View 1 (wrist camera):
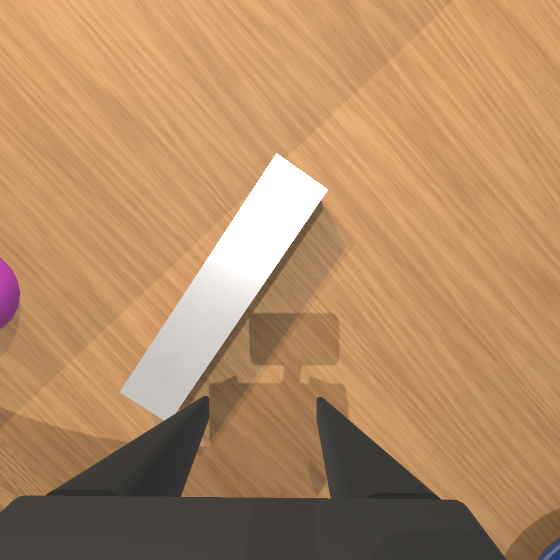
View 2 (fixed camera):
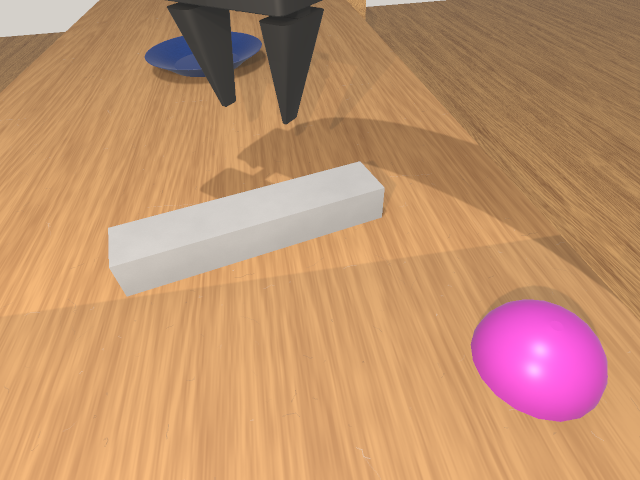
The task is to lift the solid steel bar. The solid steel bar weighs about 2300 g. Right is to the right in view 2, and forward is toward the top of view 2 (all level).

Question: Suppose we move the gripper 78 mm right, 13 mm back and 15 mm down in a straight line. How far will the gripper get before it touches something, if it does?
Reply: All the way
